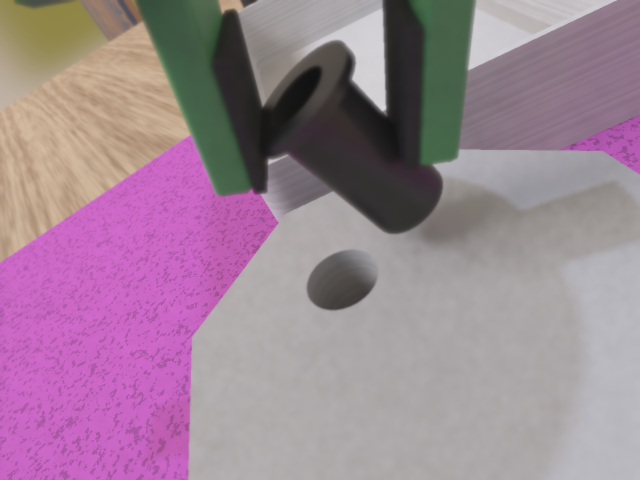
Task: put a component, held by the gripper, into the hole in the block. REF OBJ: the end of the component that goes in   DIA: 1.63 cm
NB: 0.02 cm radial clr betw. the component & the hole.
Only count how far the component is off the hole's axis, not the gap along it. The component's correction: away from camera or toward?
Toward the camera.
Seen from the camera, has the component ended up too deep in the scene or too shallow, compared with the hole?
Too deep
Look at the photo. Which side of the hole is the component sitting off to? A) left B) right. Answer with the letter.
B
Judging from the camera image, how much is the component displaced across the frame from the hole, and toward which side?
19.1 mm toward the right
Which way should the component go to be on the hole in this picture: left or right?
left
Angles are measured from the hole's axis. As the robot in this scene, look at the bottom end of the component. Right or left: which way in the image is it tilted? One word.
right
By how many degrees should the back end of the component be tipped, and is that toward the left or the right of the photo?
22°, toward the right.
